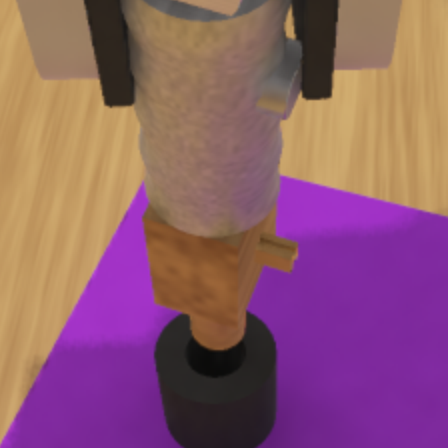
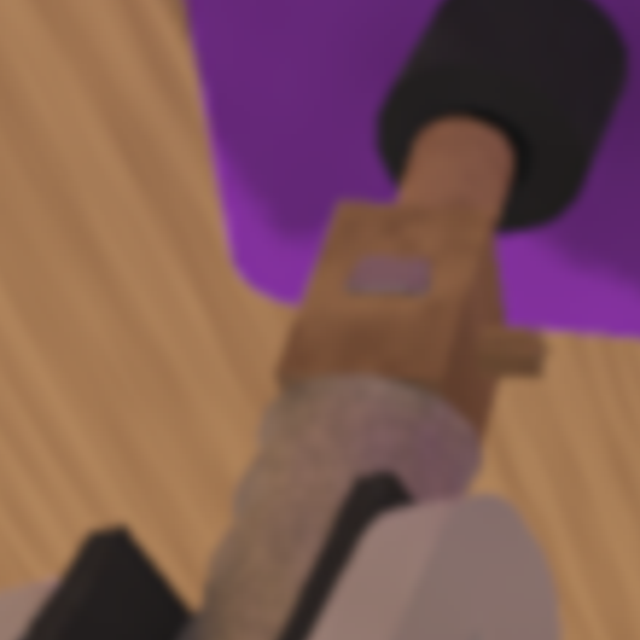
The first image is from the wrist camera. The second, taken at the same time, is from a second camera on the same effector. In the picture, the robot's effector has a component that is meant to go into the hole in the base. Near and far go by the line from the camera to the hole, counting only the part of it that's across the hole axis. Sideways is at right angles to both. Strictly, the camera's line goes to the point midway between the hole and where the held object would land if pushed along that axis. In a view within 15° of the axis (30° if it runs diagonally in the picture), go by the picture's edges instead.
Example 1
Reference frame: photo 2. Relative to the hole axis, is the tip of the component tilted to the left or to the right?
left
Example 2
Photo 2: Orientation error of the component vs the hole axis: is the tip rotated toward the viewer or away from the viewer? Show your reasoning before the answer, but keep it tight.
If it were straight, the component would be seen about 40° from end-on
It's seen about 44° from end-on
Its back end leans 44 - 40 = 4° away from the viewer, so its tip points toward the viewer
Answer: toward
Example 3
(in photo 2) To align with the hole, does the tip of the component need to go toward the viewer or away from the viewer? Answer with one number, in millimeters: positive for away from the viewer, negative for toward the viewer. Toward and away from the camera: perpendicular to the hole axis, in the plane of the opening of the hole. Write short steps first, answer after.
Photo 2: tip at (465, 152), hole at (481, 152)
Photo 1: tip at (218, 327), hole at (215, 352)
Let g be the gap along the axis, d the offset away from photo 2's camera, and s the offset to the right in photo 2
s ≈ -0.8 mm
In photo 2 it looks 0.4 mm out along the axis: 0.64 g + 0.77 d = 0.4
In photo 1 it looks 2.7 mm out along the axis: 0.59 g - 0.54 d - 0.6 s = 2.7
Solving: g = 2.4 mm, d = -1.5 mm
Answer: +1.5
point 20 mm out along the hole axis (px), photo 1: (204, 224)
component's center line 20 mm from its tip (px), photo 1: (213, 213)
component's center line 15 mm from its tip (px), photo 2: (411, 322)
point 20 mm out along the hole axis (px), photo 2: (381, 352)
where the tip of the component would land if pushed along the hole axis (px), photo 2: (476, 131)
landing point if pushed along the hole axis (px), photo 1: (219, 340)
